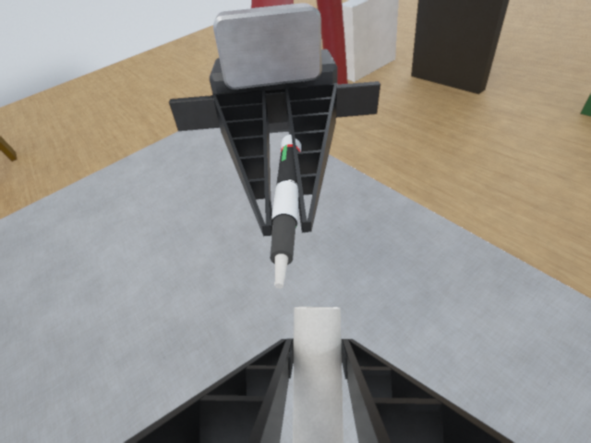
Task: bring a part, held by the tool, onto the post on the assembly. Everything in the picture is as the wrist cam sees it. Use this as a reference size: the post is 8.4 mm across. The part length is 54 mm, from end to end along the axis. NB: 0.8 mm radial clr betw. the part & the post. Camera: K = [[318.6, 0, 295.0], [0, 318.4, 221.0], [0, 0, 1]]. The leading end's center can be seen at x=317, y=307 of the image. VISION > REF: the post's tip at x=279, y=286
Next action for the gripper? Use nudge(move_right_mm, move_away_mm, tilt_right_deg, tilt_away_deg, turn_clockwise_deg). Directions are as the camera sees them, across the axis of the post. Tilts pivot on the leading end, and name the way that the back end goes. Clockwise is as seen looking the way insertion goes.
nudge(-11.3, -3.3, -1, -33, 0)
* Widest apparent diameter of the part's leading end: 46 px
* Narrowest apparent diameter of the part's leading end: 1 px
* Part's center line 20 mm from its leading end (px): x=317, y=382
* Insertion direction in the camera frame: [0.03, -0.68, 0.74]
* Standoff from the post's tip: 4.7 mm
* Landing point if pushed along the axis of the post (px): x=316, y=293
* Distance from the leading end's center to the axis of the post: 11.8 mm
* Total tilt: 33°
